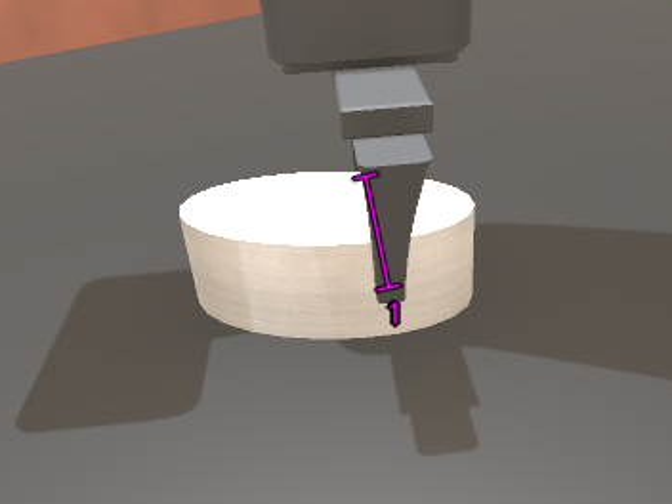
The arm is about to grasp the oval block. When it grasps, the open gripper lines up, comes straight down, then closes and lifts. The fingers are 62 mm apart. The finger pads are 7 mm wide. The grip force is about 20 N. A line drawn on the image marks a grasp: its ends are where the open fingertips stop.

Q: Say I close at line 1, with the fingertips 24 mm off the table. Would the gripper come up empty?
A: No.
